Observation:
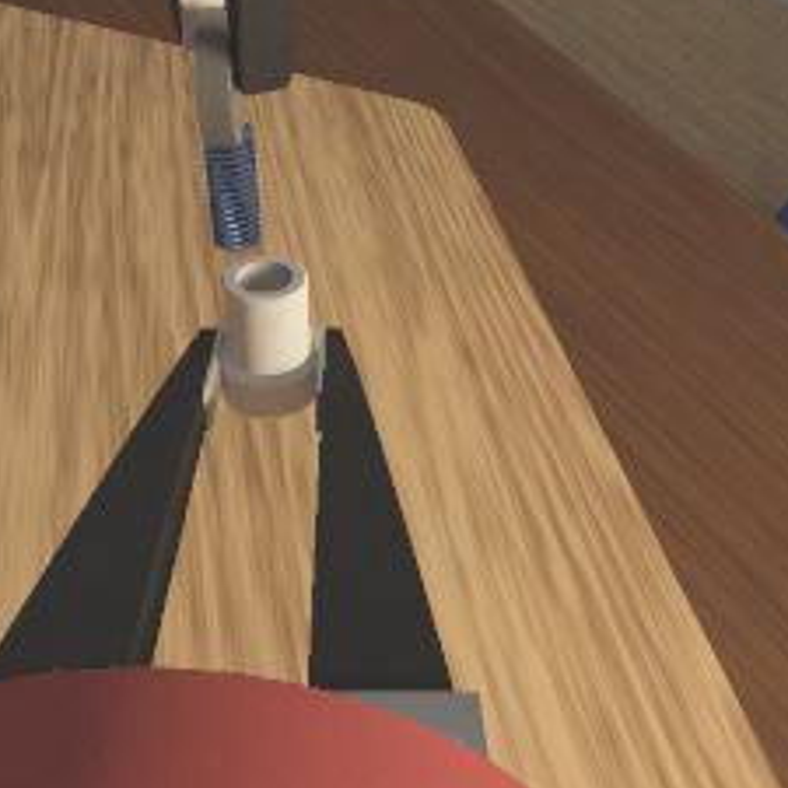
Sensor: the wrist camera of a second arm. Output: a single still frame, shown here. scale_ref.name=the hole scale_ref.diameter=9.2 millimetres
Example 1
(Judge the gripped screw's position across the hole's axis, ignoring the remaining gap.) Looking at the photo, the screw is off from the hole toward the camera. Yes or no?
No
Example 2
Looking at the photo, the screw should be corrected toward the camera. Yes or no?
Yes
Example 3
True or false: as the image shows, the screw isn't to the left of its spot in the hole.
False
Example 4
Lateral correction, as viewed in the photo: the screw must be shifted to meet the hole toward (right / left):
Right
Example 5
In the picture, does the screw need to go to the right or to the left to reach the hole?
It needs to go to the right.
